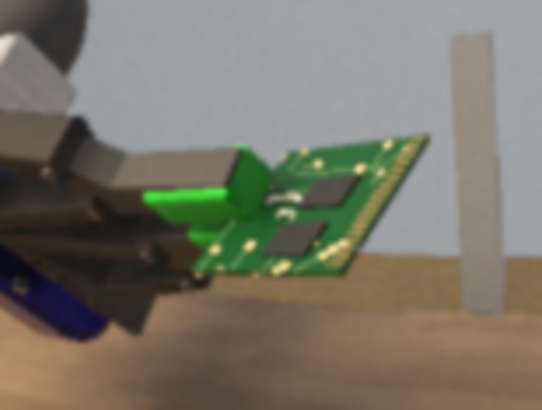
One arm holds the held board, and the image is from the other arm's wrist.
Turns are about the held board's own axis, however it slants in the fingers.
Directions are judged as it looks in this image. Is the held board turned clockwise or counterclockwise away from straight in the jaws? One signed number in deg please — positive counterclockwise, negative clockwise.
-17
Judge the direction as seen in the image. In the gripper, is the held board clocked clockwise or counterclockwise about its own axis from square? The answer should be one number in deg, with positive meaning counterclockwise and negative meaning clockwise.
-17
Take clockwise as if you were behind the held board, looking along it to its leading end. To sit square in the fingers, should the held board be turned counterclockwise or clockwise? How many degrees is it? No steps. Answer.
Clockwise, 17 degrees
